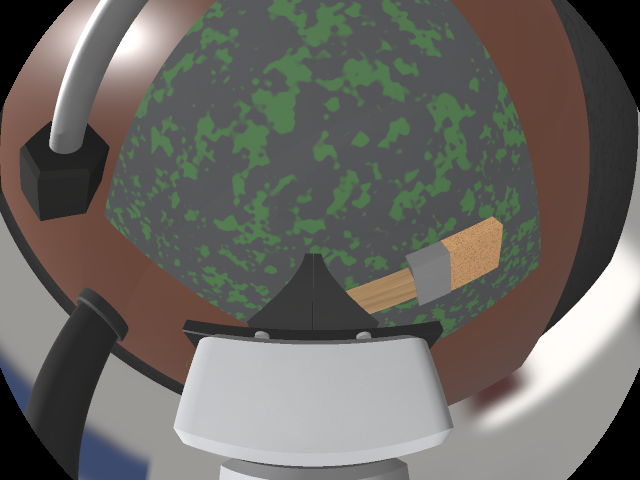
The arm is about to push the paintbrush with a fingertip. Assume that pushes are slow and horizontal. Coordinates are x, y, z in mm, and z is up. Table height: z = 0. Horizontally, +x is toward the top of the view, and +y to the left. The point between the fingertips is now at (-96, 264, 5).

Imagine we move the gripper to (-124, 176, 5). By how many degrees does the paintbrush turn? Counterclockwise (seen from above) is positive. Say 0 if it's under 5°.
0
